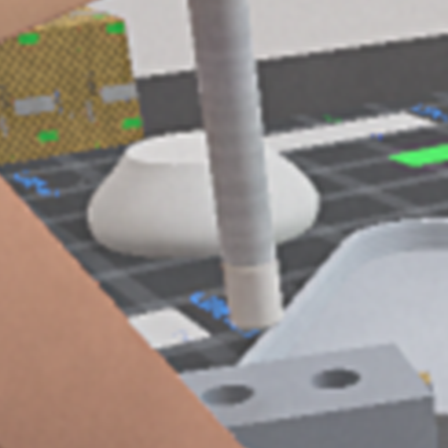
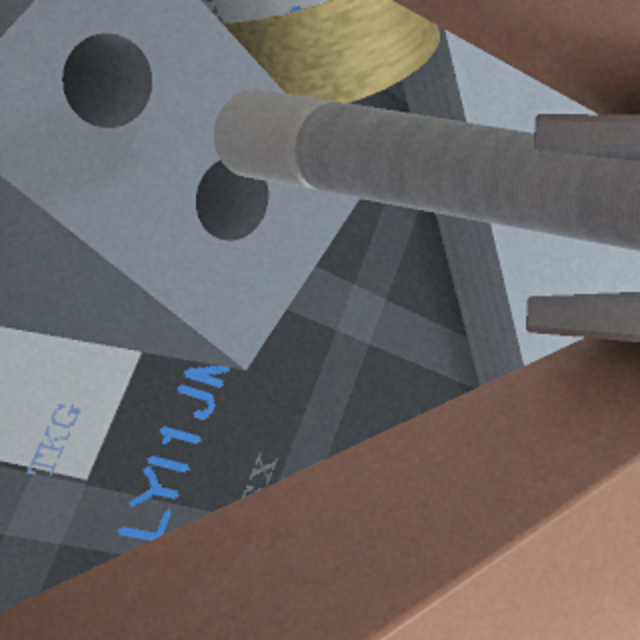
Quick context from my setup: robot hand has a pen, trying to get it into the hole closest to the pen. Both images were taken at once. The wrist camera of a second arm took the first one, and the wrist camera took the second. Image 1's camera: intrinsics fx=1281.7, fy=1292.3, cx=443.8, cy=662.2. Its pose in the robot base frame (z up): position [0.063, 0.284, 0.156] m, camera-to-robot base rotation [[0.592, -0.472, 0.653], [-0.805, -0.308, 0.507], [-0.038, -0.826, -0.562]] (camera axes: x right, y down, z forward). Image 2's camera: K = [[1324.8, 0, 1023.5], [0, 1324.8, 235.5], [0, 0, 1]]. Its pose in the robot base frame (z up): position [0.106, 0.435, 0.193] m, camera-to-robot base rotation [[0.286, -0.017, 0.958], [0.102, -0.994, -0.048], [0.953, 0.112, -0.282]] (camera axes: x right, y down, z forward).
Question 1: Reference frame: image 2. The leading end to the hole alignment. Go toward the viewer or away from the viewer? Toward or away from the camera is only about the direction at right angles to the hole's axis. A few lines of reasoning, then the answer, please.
Image 2: leading end at (246, 131), hole at (108, 80)
Image 1: leading end at (256, 323), hole at (227, 394)
Let g be the gap along the axis, d the offset away from image 2's camera, and s the offset downward in image 2
s ≈ 3.4 mm
In image 2 it looks 11.1 mm out along the axis: 0.62 g + 0.78 d - 0.01 s = 11.1
In image 1 it looks 10.7 mm out along the axis: 0.93 g + 0.25 d - 0.28 s = 10.7
Solving: g = 11.1 mm, d = 5.5 mm
So: toward
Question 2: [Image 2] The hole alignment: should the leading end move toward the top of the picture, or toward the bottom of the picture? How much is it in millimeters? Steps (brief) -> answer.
Leading end at (246, 131), hole at (108, 80)
Gap along the axis ≈ 11.1 mm
Pushed straight in, it lands at (157, 121)
Its miss has a component of 35.4 px toward the bottom of the picture
Scale that way ≈ 10.4 px/mm
Offset = 35.4 / 10.4 = 3.4 mm
So: 3.4 mm up
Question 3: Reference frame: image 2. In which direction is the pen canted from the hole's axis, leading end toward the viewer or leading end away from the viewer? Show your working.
Leading end at (246, 131)
30 mm back along its center line: (499, 175)
If it were straight, that would be at (510, 161)
The difference has a component of 8.8 px toward the viewer
At about 7.43 px/mm, that's 8.8 / 7.43 = 1.2 mm
Its back end leans asin(1.2 / 30) = 2° that way, so its leading end points away from the viewer
So: away
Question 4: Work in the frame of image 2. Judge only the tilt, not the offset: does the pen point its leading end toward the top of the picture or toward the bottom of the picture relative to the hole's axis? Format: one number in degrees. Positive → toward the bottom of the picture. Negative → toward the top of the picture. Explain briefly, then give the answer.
Leading end at (246, 131)
30 mm back along its center line: (499, 175)
If it were straight, that would be at (510, 161)
The difference has a component of 14.8 px toward the bottom of the picture
At about 11.24 px/mm, that's 14.8 / 11.24 = 1.3 mm
Its back end leans asin(1.3 / 30) = 2° that way, so its leading end points toward the top of the picture
So: -2
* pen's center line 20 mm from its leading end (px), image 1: (241, 198)
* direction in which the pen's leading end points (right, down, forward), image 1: [0.03, 0.79, 0.61]
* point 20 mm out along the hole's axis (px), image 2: (277, 98)
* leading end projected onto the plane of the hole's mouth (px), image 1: (264, 388)
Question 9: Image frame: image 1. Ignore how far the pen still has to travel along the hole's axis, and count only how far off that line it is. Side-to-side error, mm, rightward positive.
6.2 mm
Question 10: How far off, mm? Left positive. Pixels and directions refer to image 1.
-6.2 mm
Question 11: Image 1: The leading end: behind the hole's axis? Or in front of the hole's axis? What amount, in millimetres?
1.1 mm behind
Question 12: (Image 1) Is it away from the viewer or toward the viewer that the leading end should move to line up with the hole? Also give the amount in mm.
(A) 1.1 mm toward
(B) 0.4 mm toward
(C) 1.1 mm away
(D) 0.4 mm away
A
